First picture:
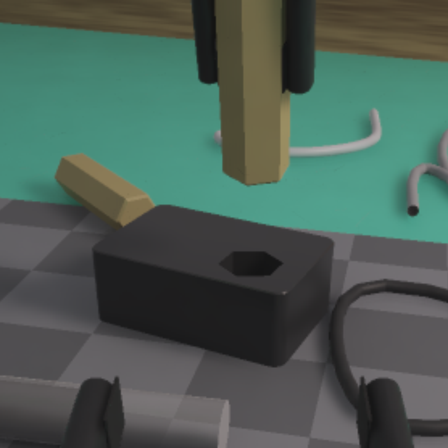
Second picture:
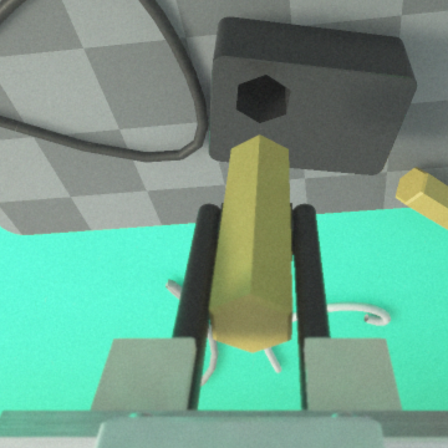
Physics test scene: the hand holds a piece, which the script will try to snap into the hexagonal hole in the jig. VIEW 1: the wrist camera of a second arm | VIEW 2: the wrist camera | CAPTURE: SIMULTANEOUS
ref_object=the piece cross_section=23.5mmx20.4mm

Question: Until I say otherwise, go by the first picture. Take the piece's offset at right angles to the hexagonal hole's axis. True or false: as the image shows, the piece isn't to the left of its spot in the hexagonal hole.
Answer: True

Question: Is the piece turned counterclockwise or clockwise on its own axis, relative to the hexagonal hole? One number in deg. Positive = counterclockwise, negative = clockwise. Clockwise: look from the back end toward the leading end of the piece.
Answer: 7.5

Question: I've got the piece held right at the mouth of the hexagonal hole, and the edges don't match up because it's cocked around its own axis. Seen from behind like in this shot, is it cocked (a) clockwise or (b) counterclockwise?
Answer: b

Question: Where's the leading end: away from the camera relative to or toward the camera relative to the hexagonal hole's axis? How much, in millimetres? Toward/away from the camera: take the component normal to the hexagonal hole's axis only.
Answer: Away, 1.7 mm

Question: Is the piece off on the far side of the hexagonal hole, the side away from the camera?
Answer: Yes

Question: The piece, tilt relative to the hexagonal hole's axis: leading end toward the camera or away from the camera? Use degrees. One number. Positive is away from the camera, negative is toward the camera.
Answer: 9.3

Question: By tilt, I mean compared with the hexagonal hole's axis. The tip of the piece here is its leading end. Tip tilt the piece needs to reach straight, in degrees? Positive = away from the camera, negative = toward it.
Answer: -9.3°

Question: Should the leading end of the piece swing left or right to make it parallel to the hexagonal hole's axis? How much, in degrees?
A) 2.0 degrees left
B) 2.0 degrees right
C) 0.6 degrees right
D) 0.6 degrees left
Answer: A

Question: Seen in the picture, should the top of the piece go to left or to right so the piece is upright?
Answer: right
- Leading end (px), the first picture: (256, 171)
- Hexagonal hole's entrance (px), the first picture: (250, 263)
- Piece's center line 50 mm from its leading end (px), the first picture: (254, 19)
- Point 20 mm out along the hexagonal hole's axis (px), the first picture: (252, 211)
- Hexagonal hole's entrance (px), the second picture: (262, 100)
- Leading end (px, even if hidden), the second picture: (260, 161)
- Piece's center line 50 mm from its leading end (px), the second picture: (255, 258)
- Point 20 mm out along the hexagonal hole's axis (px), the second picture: (262, 131)
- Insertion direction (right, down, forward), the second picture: [0.00, -0.76, 0.65]
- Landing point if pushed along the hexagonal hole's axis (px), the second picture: (261, 103)
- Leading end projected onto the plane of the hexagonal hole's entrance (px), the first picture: (254, 261)

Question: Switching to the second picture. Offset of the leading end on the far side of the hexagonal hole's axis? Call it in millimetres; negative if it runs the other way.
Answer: 2.0
